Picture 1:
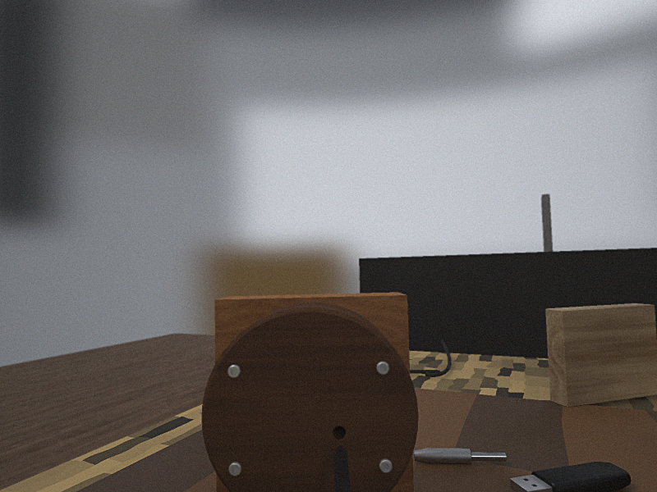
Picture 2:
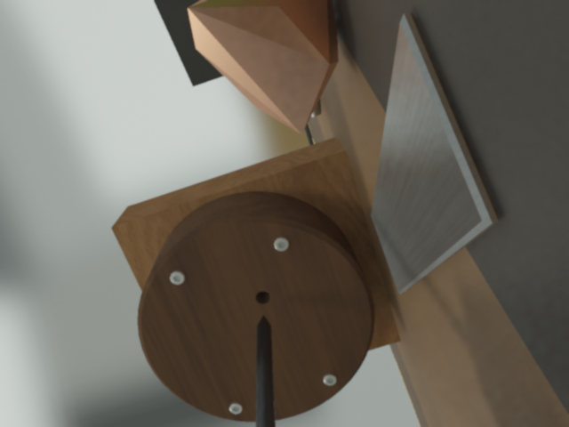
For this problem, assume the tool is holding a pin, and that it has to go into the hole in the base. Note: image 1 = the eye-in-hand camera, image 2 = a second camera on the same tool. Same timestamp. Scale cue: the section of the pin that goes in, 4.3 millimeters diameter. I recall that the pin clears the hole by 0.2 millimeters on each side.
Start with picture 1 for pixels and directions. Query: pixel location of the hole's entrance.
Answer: (339, 433)

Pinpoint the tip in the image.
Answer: (340, 446)

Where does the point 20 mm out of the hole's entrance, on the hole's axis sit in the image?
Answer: (340, 457)

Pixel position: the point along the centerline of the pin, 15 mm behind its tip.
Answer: (341, 466)

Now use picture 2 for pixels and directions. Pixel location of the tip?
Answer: (263, 316)

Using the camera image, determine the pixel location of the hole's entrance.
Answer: (263, 297)

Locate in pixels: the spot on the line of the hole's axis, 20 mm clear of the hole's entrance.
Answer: (264, 332)

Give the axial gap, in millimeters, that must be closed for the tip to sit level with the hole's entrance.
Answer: 11.4 mm

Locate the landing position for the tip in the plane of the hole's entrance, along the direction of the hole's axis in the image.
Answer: (263, 297)

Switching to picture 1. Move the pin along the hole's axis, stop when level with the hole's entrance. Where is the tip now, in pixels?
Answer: (339, 433)
